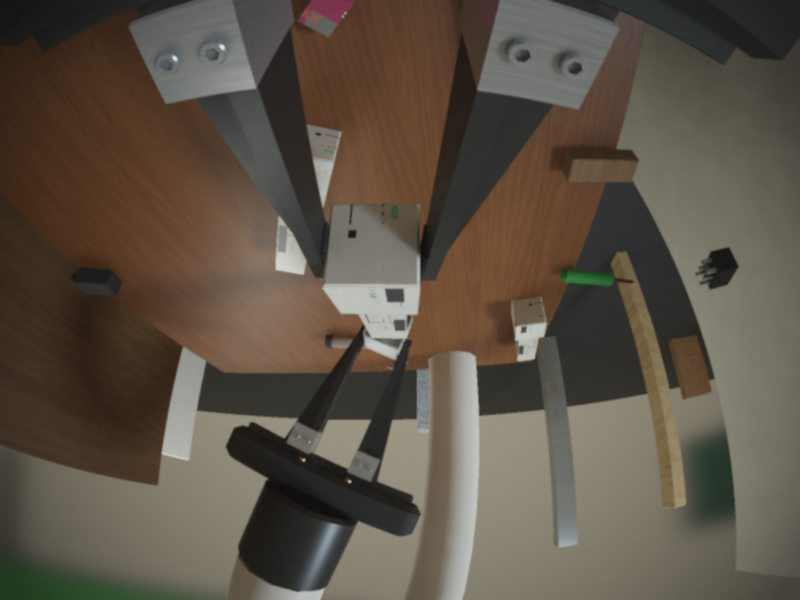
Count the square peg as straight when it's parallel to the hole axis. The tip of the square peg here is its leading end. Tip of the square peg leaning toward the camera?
No
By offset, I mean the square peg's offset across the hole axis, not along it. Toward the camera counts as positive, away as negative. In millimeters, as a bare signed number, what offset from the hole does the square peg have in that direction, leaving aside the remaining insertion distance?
1
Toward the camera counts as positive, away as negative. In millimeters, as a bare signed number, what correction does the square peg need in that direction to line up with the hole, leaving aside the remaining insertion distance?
-1
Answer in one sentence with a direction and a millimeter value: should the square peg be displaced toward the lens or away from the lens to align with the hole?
It should be displaced 1 mm away from the lens.
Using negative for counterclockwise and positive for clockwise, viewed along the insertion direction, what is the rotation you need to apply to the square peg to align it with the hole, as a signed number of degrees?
+22°
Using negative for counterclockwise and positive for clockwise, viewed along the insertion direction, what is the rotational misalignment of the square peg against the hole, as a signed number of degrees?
-22°
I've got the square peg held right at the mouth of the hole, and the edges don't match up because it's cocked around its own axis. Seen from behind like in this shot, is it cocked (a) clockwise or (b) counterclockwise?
b
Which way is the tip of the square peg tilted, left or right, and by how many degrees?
Right, 4 degrees
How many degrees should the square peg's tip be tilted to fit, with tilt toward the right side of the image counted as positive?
-4°
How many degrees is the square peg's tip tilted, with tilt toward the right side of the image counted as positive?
4°
